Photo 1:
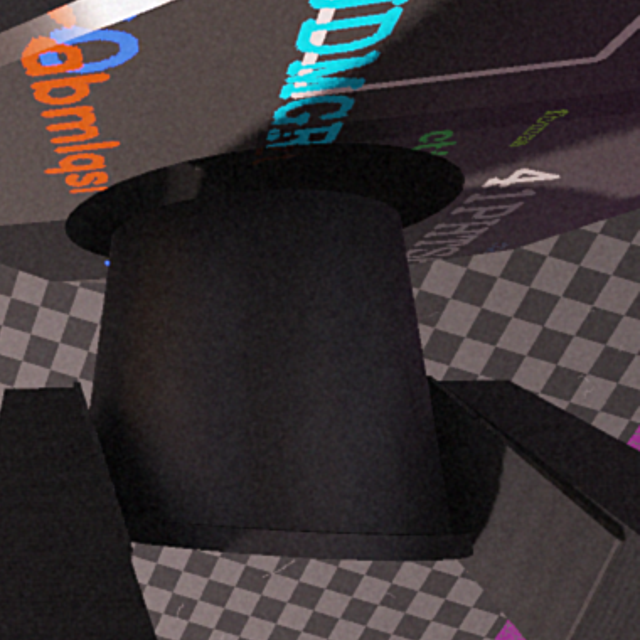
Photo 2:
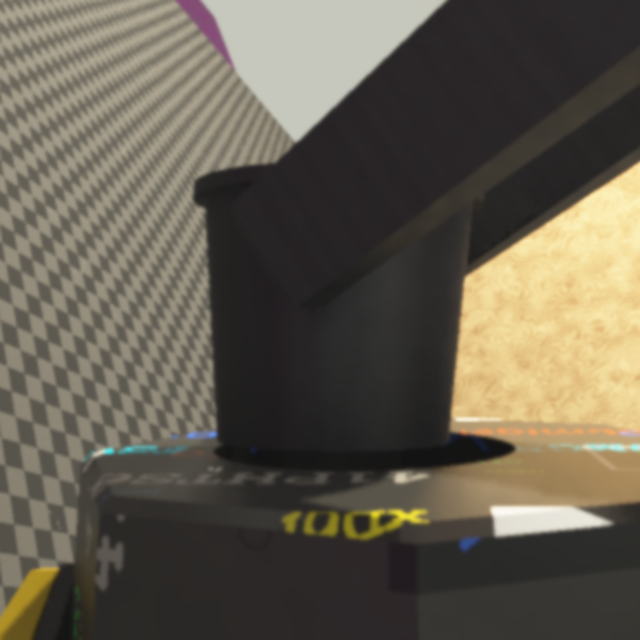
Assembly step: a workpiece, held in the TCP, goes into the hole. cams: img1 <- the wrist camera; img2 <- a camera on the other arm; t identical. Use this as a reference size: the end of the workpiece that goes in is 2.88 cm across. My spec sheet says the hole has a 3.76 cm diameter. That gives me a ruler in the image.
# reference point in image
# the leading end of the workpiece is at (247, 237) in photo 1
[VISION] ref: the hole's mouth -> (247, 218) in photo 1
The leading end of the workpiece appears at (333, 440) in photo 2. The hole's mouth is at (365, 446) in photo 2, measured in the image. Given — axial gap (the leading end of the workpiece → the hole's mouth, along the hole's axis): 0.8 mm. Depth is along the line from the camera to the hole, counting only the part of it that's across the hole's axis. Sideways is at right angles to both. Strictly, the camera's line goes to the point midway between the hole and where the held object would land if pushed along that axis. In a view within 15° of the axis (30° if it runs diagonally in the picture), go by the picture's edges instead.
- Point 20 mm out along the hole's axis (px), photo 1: (258, 412)
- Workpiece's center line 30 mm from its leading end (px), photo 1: (248, 519)
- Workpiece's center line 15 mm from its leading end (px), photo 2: (336, 317)
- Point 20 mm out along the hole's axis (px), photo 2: (365, 284)
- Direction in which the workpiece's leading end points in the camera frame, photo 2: [-0.01, 0.97, -0.25]
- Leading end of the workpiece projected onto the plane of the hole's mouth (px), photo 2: (333, 447)
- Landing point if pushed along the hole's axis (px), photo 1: (246, 229)
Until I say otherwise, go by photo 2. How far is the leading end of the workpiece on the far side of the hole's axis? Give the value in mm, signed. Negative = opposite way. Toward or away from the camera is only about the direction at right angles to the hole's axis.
0.0
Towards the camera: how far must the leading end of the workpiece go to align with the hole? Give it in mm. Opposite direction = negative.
0.0
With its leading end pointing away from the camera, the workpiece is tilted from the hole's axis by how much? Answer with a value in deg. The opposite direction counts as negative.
-3
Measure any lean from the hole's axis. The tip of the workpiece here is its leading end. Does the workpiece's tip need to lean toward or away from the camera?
It needs to lean away from the camera.
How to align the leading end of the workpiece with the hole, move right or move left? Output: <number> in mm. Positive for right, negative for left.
4.0
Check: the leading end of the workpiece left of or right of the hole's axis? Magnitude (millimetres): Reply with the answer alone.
Left, 4.0 mm
